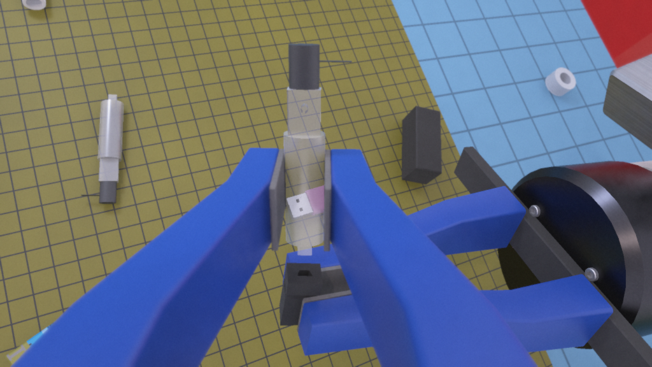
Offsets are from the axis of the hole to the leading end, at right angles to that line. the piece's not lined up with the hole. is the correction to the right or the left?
to the right
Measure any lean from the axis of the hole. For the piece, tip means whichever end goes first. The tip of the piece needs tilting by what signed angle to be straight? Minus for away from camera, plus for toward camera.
-15°
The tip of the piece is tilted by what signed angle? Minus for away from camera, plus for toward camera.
+15°
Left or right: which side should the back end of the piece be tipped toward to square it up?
Right
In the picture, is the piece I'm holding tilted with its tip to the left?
No
